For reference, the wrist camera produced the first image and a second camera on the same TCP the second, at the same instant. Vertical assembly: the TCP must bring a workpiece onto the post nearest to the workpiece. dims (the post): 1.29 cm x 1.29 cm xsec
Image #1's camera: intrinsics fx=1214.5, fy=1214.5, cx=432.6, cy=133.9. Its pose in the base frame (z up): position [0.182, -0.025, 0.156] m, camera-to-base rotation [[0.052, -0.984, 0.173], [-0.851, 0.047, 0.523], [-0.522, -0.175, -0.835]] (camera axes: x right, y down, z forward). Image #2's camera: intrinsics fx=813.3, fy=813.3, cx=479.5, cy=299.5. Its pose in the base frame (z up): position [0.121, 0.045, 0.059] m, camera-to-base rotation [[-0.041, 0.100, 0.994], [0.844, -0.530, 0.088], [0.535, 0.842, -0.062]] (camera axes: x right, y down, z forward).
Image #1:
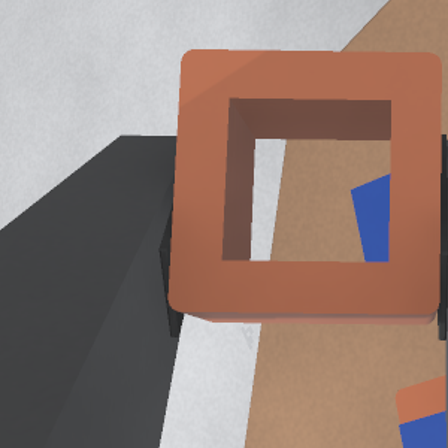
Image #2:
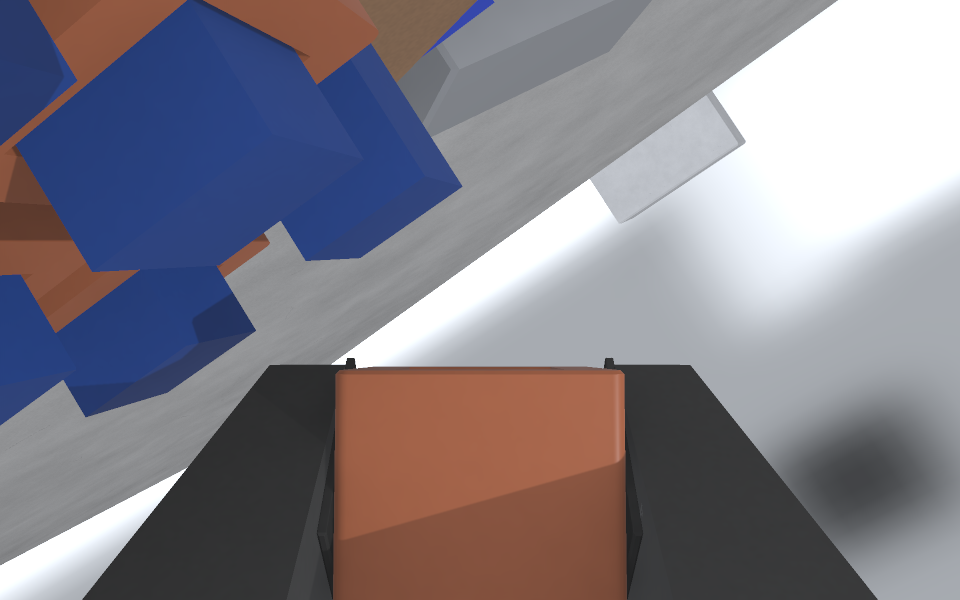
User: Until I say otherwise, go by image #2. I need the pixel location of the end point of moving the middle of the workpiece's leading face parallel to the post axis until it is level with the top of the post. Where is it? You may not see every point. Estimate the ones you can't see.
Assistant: (387, 221)
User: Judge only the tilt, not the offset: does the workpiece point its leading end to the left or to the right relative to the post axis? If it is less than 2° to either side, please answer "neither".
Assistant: Right
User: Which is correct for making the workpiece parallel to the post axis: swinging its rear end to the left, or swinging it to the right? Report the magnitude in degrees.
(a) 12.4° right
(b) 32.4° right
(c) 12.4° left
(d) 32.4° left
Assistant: b
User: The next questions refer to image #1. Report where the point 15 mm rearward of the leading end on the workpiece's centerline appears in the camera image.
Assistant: (310, 184)
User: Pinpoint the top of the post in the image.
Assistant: (408, 225)
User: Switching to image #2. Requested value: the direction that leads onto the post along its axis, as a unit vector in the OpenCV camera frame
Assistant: [-0.54, -0.84, 0.06]
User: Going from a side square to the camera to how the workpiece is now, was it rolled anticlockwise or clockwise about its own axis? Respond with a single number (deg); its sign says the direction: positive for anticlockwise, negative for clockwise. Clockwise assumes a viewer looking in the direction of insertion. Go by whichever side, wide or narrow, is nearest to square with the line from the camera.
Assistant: 0.0
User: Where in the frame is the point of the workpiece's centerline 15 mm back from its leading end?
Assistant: (479, 535)
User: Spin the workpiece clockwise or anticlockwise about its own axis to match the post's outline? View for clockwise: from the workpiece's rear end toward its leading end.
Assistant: Anticlockwise
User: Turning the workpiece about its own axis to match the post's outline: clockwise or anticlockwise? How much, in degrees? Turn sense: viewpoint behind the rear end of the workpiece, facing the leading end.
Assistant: Anticlockwise, 15.1°
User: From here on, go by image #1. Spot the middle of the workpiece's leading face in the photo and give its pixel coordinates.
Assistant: (323, 208)
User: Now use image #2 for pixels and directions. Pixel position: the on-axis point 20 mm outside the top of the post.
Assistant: (505, 405)
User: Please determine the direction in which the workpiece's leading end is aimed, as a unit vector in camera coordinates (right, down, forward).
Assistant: [0.00, -1.00, 0.07]
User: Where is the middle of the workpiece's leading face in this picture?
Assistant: (479, 368)
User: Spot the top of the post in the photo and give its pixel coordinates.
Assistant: (389, 221)
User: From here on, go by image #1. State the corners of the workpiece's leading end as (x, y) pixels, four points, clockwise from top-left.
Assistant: (214, 96), (438, 99), (435, 325), (203, 322)
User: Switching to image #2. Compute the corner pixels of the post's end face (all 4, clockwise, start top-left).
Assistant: (305, 261), (425, 176), (462, 186), (360, 258)
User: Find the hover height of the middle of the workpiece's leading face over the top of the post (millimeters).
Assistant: 15.9 mm
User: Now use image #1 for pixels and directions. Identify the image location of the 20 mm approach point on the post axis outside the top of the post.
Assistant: (296, 202)
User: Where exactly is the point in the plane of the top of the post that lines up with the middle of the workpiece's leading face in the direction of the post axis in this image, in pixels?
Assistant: (409, 226)
